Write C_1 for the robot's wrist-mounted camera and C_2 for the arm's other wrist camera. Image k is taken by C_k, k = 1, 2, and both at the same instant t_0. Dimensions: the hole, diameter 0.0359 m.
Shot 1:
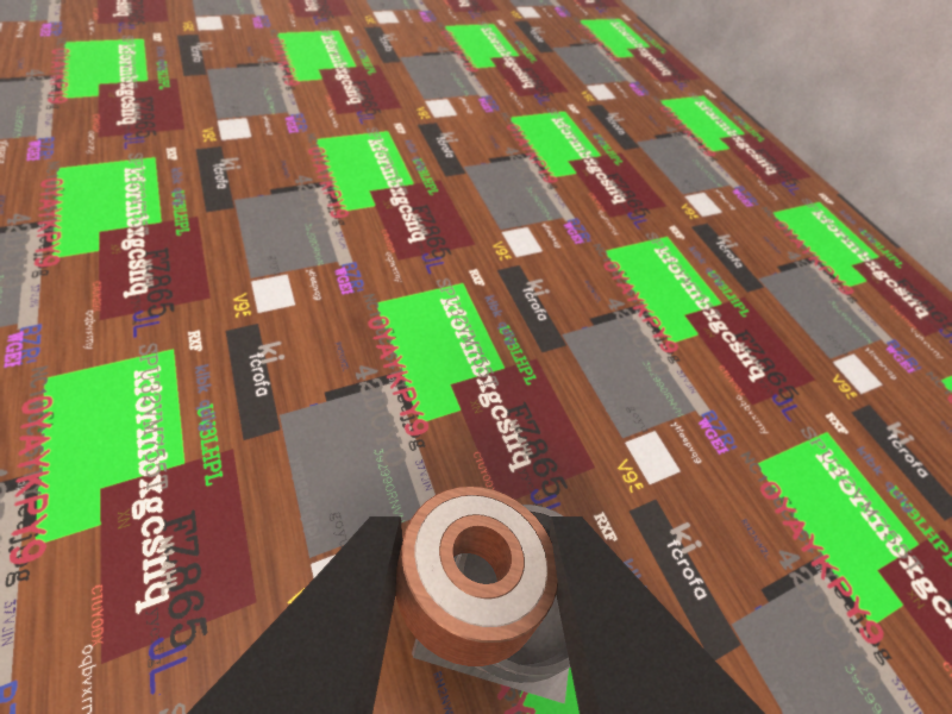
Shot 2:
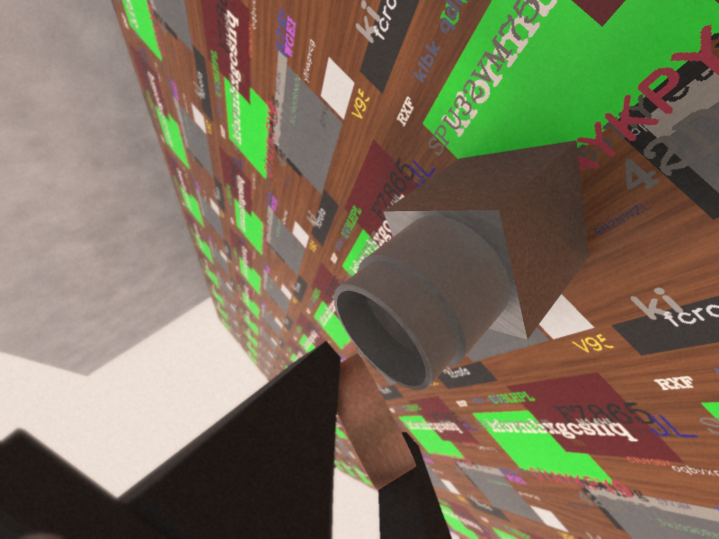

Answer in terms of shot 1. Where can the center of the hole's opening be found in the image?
[531, 582]

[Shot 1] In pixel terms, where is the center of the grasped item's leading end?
[470, 580]

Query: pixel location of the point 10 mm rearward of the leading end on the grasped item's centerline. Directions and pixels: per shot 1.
[480, 558]

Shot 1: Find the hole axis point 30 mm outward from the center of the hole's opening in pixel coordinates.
[566, 567]

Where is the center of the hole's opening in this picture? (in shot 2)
[377, 339]

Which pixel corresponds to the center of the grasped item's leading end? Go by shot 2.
[384, 406]

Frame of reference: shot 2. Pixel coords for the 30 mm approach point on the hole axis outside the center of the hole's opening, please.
[299, 412]

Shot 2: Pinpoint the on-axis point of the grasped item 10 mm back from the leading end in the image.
[355, 423]

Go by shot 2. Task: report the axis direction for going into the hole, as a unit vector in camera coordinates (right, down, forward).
[0.70, -0.54, 0.46]

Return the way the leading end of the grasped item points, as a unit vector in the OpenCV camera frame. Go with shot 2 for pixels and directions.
[0.88, -0.44, 0.16]

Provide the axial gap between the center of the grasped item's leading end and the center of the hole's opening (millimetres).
9.9 mm

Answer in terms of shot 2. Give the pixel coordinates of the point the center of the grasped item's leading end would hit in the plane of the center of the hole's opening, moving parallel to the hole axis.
[406, 383]

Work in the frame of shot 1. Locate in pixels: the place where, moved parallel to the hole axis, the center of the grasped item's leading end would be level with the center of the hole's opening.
[465, 584]

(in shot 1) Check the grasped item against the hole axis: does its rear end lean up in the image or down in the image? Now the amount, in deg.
up, 20 deg

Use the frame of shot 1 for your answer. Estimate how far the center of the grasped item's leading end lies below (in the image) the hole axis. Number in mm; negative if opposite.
0.7

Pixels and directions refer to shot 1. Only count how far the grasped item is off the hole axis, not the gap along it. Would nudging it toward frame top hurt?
No

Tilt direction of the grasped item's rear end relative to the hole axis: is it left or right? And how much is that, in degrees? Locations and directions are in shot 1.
right, 7 deg

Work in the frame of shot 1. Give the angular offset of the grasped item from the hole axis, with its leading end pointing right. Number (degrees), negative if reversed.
-7

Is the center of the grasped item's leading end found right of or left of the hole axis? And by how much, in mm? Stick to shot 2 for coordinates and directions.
right, 15.2 mm
